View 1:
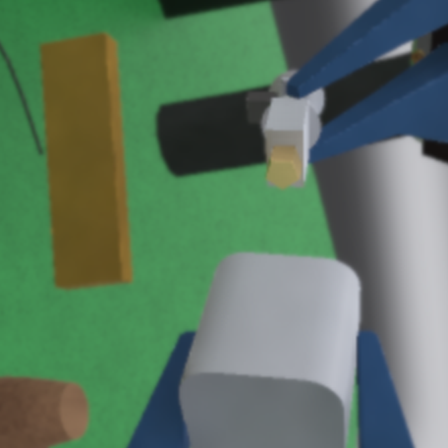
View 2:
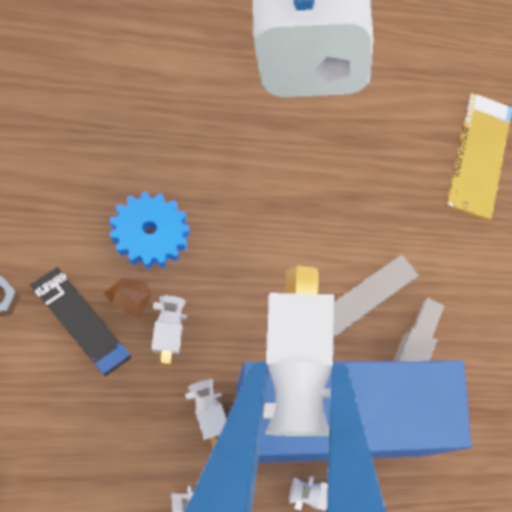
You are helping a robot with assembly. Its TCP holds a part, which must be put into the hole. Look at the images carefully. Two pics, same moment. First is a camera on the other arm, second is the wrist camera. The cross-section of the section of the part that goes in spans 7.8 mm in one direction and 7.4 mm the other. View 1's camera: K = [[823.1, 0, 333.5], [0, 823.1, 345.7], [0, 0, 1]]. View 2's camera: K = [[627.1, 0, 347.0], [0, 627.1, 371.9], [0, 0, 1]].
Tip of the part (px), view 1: (282, 174)
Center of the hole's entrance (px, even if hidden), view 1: (274, 293)
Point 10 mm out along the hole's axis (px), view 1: (282, 255)
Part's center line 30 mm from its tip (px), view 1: (293, 112)
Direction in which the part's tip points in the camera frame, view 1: [-0.05, 0.67, -0.74]
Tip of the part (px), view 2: (303, 271)
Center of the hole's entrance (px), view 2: (333, 69)
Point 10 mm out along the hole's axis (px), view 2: (336, 106)
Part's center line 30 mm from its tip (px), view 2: (299, 399)
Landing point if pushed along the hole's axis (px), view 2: (294, 89)
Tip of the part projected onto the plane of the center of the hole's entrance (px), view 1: (241, 330)
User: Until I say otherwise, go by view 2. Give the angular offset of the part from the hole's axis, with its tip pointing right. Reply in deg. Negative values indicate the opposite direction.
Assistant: 5
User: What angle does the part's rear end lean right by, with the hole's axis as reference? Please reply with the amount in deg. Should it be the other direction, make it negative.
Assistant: -5
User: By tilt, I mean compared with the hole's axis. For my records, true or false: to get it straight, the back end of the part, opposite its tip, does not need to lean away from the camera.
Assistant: True
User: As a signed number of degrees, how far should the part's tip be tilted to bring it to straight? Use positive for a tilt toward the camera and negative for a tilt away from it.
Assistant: -3°
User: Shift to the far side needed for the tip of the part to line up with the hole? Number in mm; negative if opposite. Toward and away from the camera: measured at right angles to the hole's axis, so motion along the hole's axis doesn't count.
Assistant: -6.5
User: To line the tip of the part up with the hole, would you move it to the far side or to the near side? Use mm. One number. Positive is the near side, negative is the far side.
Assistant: 6.5
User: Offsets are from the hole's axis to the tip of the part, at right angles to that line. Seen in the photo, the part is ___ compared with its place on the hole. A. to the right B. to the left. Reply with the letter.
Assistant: B
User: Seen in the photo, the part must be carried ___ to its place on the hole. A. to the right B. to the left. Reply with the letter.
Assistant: A
